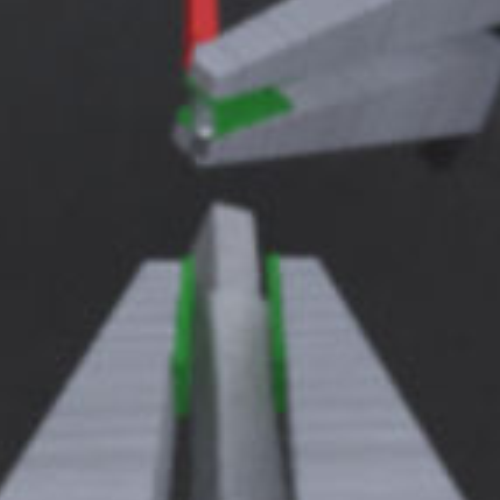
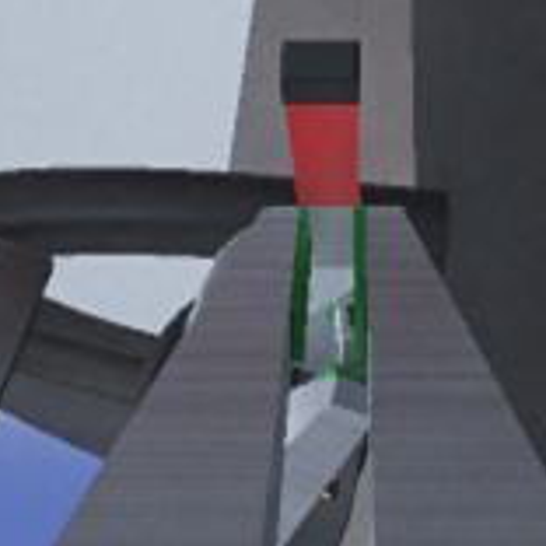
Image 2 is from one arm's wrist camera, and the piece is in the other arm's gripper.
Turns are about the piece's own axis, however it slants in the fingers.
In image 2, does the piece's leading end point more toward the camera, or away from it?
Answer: Toward

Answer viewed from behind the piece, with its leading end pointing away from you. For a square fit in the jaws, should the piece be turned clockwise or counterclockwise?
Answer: Counterclockwise

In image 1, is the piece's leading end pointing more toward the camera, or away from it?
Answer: Away

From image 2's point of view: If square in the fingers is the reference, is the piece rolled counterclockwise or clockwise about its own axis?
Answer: Counterclockwise

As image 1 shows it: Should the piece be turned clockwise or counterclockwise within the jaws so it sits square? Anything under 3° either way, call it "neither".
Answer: Counterclockwise

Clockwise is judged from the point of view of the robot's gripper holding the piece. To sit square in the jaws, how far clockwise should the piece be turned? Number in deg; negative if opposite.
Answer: -23
